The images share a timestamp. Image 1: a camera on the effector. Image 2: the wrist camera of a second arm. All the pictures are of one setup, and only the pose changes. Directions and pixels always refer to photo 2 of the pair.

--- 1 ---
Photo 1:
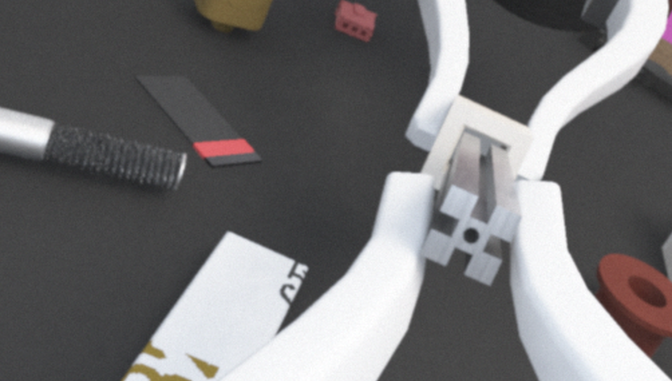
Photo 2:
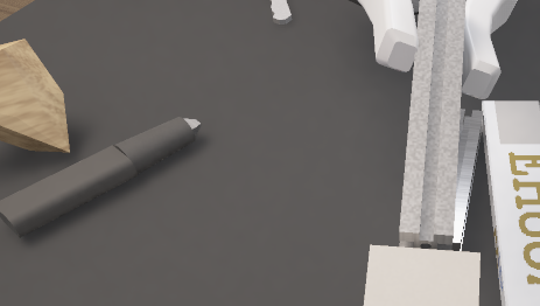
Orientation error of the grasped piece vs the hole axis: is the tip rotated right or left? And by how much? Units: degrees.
0 deg

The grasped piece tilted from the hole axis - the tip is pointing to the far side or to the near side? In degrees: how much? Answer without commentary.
0 deg

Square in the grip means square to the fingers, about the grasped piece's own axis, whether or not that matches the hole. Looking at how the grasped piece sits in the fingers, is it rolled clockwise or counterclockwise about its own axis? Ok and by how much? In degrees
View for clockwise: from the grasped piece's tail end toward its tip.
clockwise, 21 deg

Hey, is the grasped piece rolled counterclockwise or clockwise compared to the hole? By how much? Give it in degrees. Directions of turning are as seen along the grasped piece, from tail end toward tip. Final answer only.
0 deg

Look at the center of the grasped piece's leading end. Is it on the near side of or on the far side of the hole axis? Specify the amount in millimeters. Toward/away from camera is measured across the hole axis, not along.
far side, 0.1 mm

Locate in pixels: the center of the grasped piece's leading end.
(425, 246)

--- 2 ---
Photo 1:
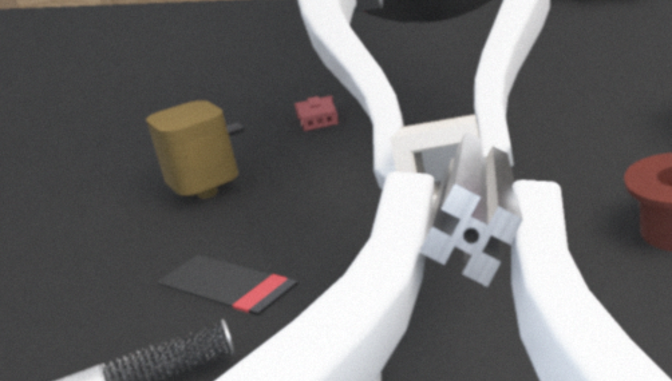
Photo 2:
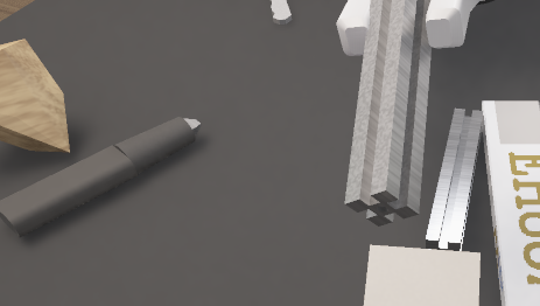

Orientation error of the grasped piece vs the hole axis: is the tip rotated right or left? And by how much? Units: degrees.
0 deg

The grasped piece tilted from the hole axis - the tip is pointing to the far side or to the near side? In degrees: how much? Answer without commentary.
0 deg

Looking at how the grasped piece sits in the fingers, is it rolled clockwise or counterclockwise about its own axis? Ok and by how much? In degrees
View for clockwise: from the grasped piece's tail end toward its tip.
clockwise, 24 deg

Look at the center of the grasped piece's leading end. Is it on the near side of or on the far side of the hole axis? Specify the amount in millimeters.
near side, 1.9 mm

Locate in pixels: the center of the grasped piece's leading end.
(382, 209)

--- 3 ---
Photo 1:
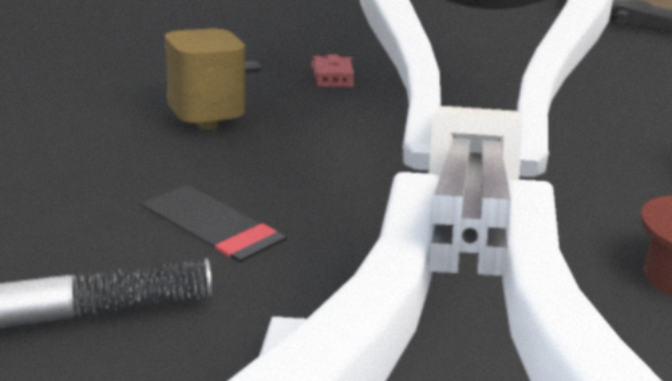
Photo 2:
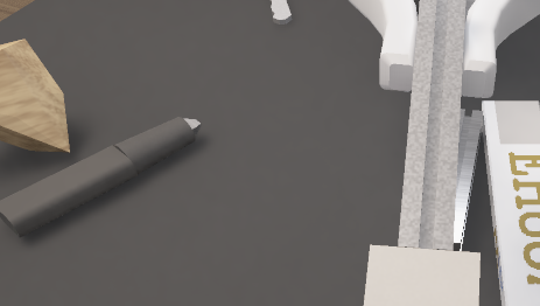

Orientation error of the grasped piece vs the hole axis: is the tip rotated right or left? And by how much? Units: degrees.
0 deg

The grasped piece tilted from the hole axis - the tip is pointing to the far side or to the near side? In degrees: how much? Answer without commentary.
0 deg

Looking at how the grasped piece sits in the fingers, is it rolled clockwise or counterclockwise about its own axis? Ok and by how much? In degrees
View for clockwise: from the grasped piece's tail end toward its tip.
0 deg

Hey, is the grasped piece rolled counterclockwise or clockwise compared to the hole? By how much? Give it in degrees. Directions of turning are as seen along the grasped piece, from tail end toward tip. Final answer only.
0 deg

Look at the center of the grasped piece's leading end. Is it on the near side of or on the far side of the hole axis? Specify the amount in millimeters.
0.0 mm

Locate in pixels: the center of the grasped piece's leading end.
(424, 260)

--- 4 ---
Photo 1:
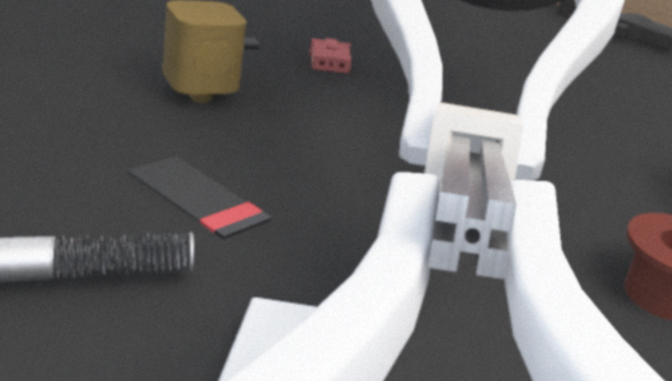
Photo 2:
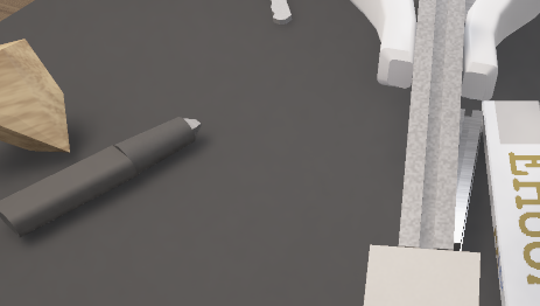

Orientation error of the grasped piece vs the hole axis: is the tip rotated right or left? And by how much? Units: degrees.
0 deg

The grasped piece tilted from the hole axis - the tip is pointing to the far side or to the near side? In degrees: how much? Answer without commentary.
0 deg

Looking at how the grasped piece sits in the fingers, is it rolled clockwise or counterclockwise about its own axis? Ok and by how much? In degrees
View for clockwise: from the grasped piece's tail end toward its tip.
clockwise, 6 deg

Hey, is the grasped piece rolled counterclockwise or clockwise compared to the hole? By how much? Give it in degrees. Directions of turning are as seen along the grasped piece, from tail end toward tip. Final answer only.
0 deg

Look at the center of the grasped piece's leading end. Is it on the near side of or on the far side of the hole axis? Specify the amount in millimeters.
near side, 0.1 mm

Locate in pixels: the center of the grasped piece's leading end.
(425, 259)

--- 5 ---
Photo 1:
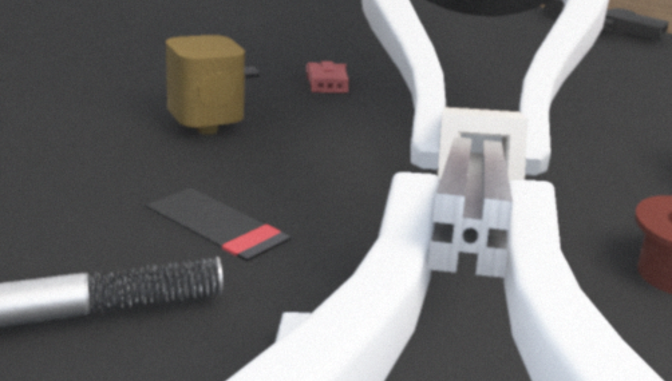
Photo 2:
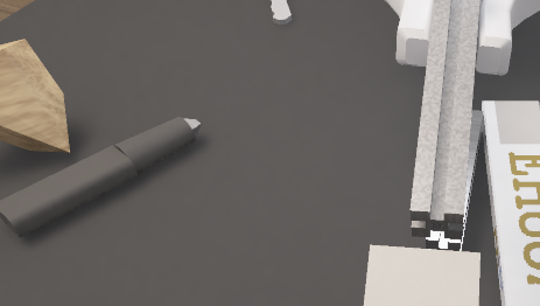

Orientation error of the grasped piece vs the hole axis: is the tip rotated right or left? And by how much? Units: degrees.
left, 2 deg

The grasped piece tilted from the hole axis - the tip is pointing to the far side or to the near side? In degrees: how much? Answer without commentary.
near side, 1 deg

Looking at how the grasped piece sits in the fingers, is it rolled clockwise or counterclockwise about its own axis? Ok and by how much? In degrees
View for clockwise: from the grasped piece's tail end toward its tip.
clockwise, 3 deg

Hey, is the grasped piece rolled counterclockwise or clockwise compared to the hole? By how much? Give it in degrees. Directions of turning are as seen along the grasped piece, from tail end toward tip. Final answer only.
clockwise, 3 deg

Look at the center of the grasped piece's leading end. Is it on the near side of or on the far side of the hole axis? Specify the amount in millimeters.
near side, 0.3 mm

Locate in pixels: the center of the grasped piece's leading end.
(436, 225)

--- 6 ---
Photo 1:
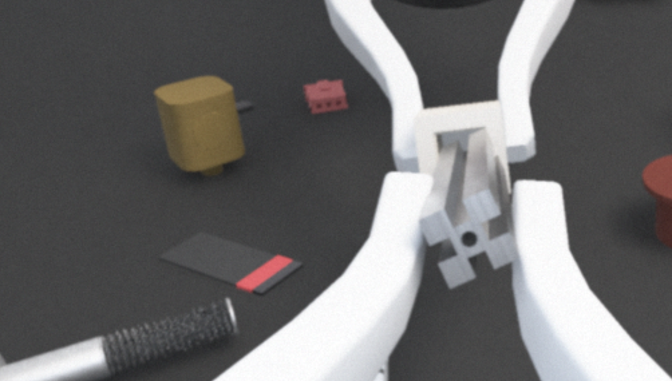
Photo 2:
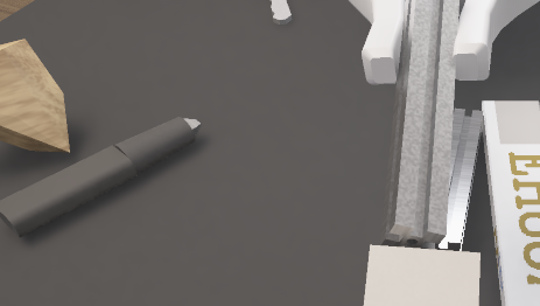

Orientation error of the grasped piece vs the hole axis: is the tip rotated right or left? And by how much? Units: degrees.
0 deg

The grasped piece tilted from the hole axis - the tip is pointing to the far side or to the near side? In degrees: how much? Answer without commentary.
near side, 1 deg

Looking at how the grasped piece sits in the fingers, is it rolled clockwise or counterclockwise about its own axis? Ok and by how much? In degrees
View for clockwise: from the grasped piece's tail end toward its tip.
counterclockwise, 28 deg

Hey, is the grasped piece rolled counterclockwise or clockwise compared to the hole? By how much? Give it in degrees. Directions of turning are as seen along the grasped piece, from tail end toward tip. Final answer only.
counterclockwise, 18 deg

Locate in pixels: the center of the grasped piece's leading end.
(412, 241)
